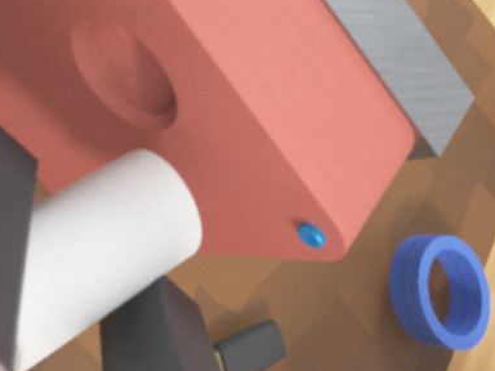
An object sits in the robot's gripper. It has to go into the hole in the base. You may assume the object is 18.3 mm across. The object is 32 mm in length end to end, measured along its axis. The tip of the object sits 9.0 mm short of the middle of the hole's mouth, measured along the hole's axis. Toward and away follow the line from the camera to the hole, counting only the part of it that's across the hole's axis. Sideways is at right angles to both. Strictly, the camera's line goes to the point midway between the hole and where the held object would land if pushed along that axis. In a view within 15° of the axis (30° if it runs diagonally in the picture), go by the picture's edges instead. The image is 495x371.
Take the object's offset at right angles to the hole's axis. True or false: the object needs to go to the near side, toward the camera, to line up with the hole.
True

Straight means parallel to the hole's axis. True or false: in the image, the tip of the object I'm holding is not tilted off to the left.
True

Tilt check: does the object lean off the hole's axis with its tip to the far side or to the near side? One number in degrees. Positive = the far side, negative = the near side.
5

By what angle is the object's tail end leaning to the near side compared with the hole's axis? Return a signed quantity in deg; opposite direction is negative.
5

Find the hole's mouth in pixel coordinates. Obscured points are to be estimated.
x=121, y=75

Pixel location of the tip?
x=159, y=202

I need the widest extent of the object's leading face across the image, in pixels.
119

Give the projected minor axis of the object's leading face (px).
58

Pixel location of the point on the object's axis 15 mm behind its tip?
x=84, y=248

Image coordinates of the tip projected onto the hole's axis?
x=85, y=108

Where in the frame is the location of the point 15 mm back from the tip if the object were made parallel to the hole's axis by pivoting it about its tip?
x=97, y=272

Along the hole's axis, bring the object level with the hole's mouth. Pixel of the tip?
x=192, y=165

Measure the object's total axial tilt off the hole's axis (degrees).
15
